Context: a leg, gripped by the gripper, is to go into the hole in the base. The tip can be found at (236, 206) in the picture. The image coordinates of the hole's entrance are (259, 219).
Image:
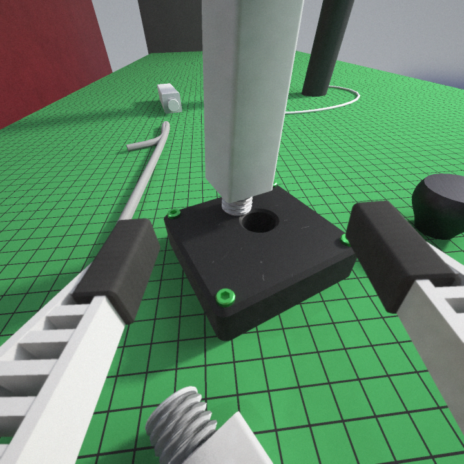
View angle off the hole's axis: 53°
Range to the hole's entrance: 12.0 cm
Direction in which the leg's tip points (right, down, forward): [-0.04, 0.72, 0.70]
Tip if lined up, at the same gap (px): (259, 218)
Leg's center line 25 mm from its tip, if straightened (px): (235, 161)
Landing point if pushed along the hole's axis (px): (236, 208)
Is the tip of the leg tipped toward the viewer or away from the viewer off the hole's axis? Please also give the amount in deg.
4° away
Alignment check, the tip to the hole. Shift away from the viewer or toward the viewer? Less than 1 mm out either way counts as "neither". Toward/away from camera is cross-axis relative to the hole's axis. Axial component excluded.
Toward
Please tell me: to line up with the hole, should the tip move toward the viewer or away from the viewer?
Toward
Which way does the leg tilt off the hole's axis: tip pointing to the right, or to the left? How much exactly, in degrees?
4° left
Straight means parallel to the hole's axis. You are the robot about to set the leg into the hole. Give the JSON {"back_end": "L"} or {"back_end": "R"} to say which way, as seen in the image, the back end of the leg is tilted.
{"back_end": "R"}
